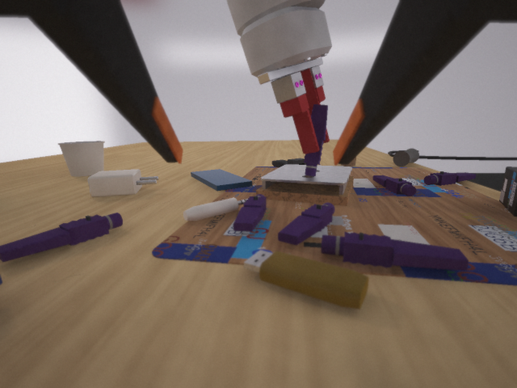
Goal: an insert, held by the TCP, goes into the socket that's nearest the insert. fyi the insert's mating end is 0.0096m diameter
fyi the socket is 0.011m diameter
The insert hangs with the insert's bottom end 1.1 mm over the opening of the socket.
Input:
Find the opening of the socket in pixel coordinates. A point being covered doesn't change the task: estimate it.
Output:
(308, 176)
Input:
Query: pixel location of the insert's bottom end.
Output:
(310, 175)
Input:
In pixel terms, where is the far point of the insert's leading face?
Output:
(309, 175)
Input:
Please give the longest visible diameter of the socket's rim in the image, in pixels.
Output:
12 px
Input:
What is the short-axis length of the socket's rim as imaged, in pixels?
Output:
2 px
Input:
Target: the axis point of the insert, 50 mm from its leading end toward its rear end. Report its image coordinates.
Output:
(318, 118)
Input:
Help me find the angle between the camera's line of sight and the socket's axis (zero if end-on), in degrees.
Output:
79°
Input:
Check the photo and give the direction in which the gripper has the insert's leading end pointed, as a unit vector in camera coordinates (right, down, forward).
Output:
[-0.13, 0.98, 0.12]
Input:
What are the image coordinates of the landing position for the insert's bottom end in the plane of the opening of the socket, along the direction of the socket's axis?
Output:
(310, 176)
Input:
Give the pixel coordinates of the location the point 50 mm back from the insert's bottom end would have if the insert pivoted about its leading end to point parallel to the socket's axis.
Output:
(311, 117)
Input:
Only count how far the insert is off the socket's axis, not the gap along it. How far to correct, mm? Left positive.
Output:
2 mm
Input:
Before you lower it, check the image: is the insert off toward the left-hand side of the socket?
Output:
No
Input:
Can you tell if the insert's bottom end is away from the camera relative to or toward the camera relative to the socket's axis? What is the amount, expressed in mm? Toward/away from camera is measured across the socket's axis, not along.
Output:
Unclear from this view: somewhere between 5 mm toward and 15 mm away. I'd look again from closer, or from another side.
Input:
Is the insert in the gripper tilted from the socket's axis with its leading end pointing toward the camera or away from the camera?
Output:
Toward
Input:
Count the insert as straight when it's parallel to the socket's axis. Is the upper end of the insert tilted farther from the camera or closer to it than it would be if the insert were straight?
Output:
farther
